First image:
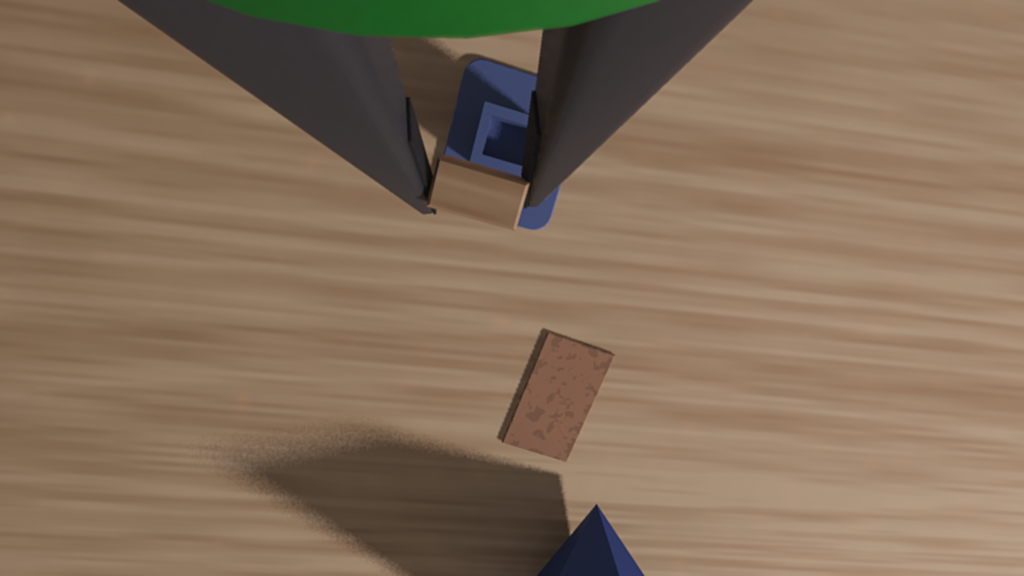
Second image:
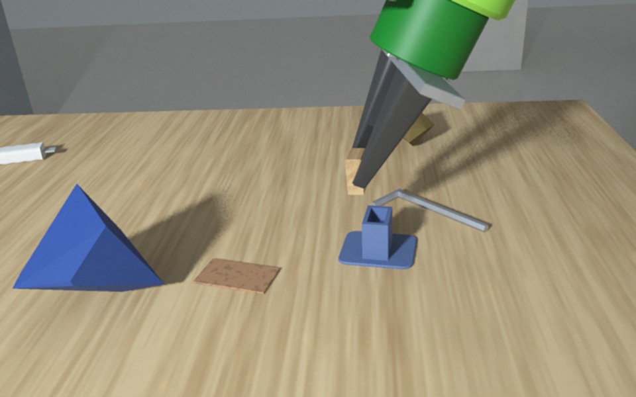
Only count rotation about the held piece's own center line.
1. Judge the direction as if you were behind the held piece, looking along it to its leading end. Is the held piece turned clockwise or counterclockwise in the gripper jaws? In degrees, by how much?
19° clockwise
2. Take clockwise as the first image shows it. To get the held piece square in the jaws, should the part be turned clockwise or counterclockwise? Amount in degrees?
19° counterclockwise
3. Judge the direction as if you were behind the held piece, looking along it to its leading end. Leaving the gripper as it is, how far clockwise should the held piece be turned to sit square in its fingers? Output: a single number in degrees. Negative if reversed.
-19
